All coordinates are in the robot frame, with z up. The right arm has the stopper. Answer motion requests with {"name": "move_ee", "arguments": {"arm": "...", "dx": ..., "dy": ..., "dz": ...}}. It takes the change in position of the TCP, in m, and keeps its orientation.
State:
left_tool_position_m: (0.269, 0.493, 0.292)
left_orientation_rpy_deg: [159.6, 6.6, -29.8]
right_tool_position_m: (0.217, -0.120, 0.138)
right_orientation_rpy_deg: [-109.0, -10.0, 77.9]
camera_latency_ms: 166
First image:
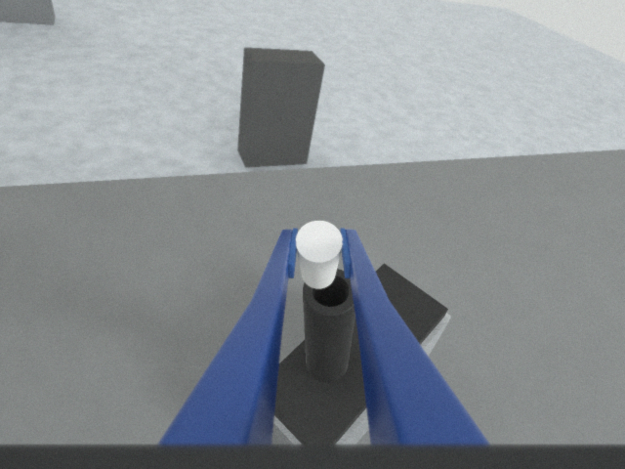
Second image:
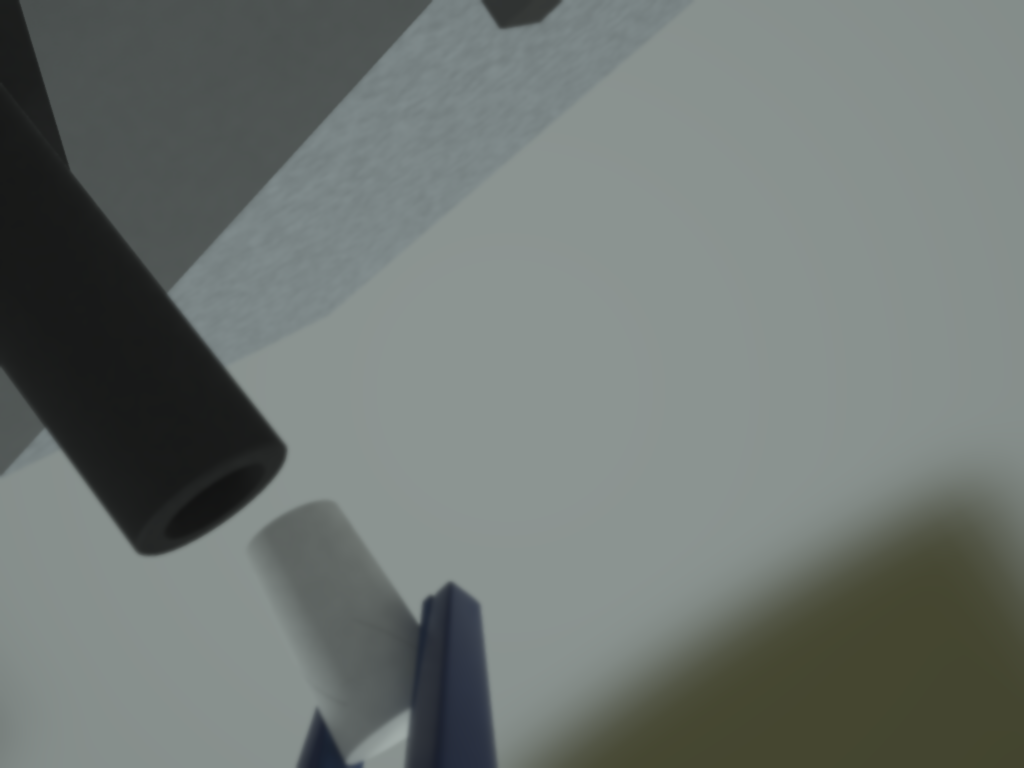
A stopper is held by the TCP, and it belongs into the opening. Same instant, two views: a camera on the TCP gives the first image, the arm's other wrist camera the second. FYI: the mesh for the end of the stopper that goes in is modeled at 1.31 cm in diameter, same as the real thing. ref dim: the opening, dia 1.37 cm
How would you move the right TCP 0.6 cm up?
{"name": "move_ee", "arguments": {"arm": "right", "dx": 0.000, "dy": 0.000, "dz": 0.006}}
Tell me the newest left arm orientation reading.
[159.6, 6.6, -29.8]
